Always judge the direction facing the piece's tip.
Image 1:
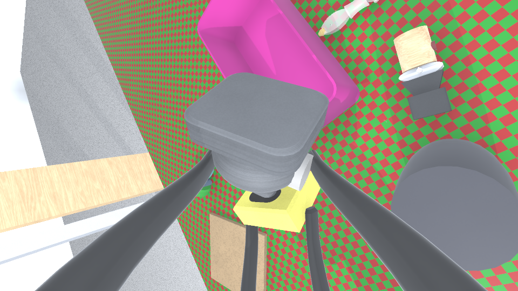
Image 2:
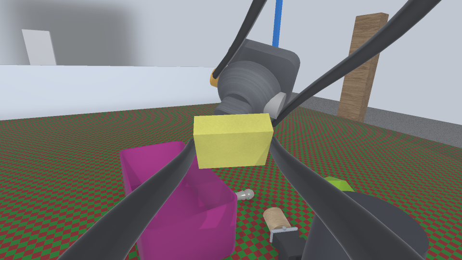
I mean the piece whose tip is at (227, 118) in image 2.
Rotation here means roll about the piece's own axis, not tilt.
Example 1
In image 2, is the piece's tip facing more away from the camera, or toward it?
Toward
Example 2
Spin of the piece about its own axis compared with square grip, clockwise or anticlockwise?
Anticlockwise
